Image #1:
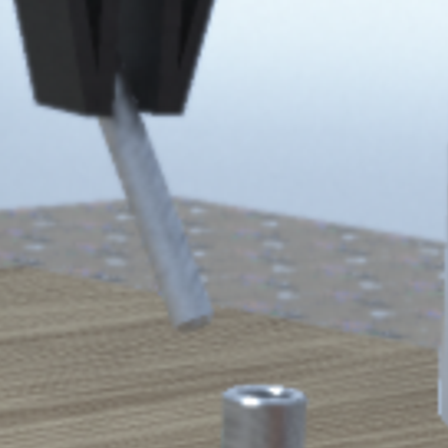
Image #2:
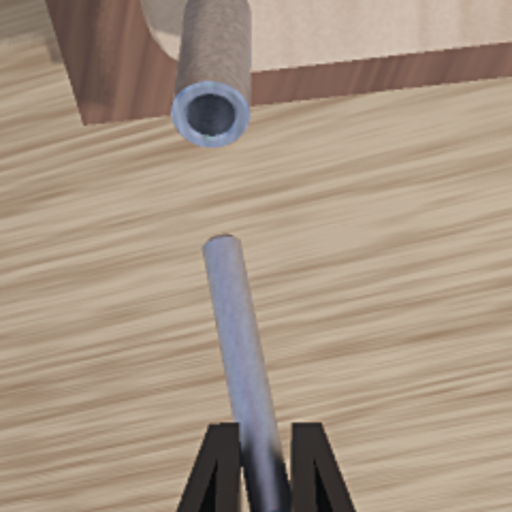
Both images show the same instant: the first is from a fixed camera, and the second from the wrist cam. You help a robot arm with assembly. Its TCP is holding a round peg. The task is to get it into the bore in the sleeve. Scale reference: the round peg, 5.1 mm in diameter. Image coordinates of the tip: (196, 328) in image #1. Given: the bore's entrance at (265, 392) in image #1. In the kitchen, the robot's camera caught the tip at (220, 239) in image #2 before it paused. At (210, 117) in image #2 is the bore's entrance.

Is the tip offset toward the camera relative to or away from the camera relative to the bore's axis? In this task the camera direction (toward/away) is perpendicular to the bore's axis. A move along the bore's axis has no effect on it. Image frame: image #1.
Away
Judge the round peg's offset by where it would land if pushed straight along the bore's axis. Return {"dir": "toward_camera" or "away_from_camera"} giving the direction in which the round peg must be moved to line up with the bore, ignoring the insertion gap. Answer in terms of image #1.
{"dir": "toward_camera"}
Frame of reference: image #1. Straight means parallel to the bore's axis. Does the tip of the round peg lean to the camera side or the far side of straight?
It leans to the camera side, by 18.9°.
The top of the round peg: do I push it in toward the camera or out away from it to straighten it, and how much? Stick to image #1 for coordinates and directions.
In toward the camera, 18.9 degrees
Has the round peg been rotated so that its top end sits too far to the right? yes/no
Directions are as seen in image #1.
no
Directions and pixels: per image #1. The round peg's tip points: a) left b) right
b
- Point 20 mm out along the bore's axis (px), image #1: (273, 215)
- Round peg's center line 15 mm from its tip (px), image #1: (152, 208)
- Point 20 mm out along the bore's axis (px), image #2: (202, 223)
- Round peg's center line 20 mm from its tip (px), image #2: (249, 392)
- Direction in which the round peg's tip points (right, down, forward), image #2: [-0.20, -0.91, 0.37]
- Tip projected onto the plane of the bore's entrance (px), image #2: (221, 215)
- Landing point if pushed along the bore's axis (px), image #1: (194, 368)
